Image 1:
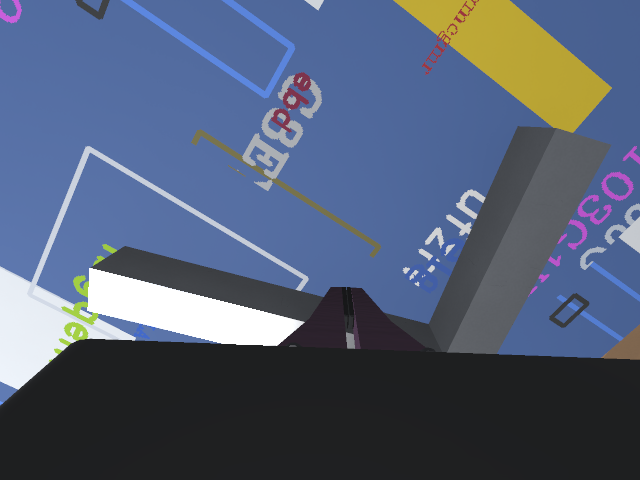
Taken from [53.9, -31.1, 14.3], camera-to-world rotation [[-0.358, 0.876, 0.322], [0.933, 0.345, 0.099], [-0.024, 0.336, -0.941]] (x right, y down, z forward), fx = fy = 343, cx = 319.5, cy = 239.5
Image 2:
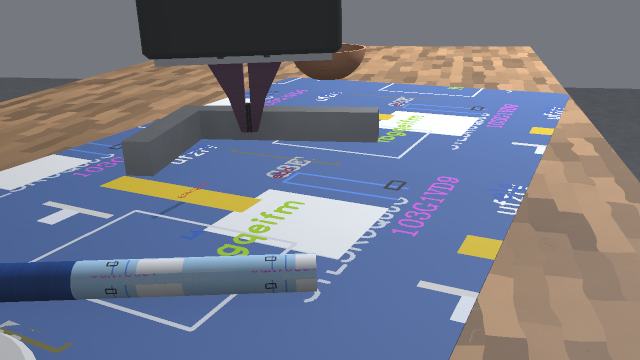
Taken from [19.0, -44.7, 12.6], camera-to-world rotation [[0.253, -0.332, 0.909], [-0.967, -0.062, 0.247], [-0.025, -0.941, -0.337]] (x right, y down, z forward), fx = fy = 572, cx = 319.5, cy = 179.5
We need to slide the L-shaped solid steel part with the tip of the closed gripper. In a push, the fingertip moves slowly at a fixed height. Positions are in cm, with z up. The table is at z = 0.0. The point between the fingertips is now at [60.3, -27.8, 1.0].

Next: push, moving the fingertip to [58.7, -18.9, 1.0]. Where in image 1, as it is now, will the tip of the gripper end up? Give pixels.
[544, 328]

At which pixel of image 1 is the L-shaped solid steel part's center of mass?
[365, 298]

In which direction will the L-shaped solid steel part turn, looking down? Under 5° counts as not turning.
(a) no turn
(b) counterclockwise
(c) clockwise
a
